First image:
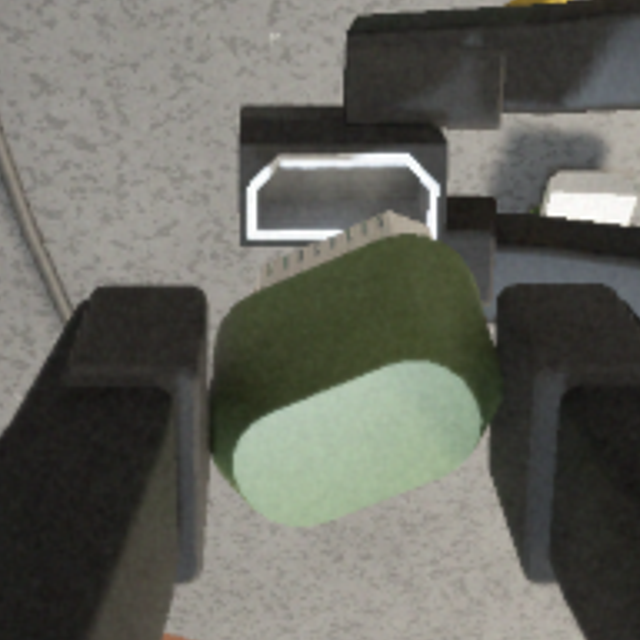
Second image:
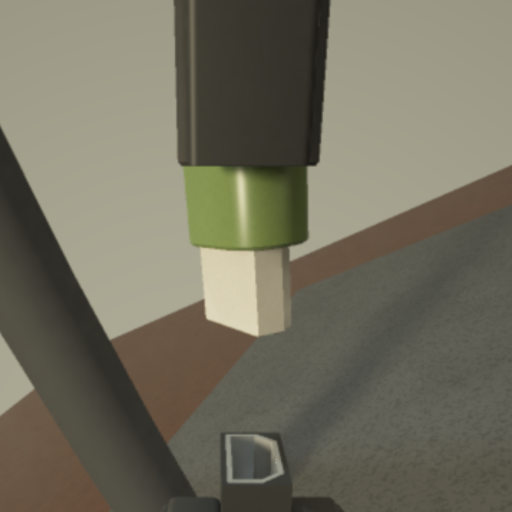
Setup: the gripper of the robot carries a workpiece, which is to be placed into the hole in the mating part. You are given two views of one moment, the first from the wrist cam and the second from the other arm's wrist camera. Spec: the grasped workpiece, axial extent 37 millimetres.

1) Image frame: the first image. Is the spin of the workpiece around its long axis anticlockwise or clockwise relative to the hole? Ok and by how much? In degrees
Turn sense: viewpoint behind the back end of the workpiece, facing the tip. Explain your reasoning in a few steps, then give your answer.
Across its tip, its midline runs from (251, 308) to (431, 231)
Matched to the hole, that would run from (242, 270) to (439, 270)
So it's rolled about 25° anticlockwise
Final answer: Anticlockwise, 25°

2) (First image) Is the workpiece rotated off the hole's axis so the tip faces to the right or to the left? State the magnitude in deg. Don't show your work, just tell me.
Right, 2°

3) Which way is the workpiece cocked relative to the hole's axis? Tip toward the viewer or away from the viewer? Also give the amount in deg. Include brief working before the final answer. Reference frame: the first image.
Tip at (340, 270)
30 mm back along its center line: (352, 408)
If it were straight, that would be at (358, 381)
The difference has a component of 25.4 px away from the viewer
At about 10.78 px/mm, that's 25.4 / 10.78 = 2.4 mm
Its back end leans asin(2.4 / 30) = 5° that way, so its tip points toward the viewer
Final answer: Toward, 5°

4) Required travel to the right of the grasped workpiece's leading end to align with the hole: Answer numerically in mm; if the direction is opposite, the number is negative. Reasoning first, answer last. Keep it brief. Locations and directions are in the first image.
Tip at (340, 270), hole at (342, 196)
Gap along the axis ≈ 25.3 mm
Pushed straight in, it lands at (329, 204)
Its miss has a component of 14.4 px to the left
Scale that way ≈ 8.33 px/mm
Offset = 14.4 / 8.33 = 1.7 mm
Final answer: 1.7

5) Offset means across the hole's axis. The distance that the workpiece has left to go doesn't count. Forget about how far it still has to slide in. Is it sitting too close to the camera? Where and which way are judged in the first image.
No

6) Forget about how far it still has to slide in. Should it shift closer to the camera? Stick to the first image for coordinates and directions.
Yes
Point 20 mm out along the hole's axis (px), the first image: (352, 245)
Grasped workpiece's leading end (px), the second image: (250, 324)
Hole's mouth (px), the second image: (253, 456)
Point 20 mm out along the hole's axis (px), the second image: (256, 355)
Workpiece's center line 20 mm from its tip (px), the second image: (244, 201)
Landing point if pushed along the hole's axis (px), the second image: (247, 453)
